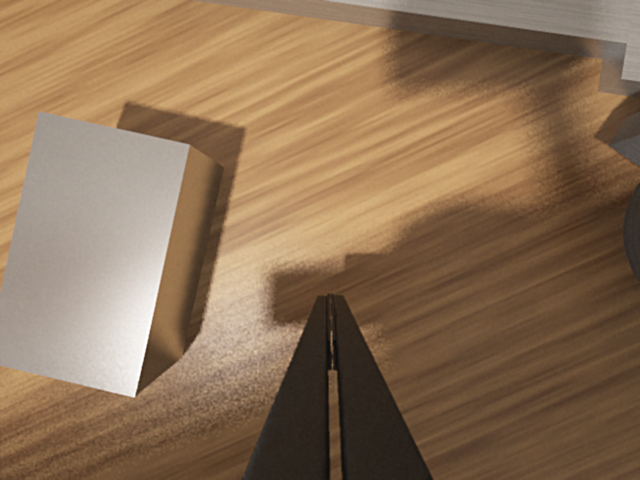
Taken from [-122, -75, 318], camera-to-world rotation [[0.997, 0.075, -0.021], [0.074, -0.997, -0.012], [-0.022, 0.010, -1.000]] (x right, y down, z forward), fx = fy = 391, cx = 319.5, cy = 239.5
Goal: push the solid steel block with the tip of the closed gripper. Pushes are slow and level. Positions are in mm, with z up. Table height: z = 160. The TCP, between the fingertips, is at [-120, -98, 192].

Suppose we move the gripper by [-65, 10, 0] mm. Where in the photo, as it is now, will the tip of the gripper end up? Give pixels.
[134, 260]

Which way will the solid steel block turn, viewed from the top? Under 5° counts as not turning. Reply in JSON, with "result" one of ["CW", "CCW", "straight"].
{"result": "straight"}

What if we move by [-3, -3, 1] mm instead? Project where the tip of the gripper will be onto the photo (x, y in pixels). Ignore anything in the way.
[319, 316]
